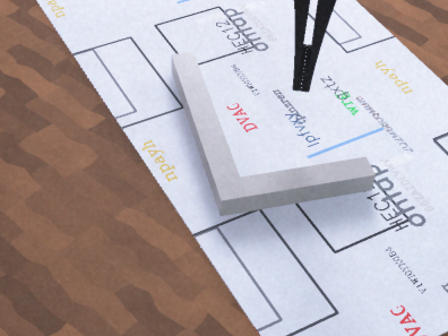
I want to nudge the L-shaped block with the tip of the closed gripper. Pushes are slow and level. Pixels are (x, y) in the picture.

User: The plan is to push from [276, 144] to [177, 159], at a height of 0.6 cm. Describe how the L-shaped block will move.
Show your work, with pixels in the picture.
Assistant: In the picture, it goes mostly left.
The center of mass is at [242, 148].
The push's line passes through the center of mass.
Pushing left, through the center of mass, slides it with almost no turn.
Answer: It slides along with almost no turn.
